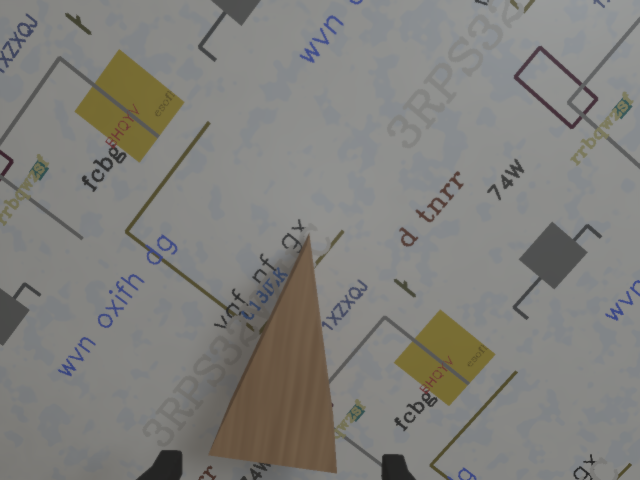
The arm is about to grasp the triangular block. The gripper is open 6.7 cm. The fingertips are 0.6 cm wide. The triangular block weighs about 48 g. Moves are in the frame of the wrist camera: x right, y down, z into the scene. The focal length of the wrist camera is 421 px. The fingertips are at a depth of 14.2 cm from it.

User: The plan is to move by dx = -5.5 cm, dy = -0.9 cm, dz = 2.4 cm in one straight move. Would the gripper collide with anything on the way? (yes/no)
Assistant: yes
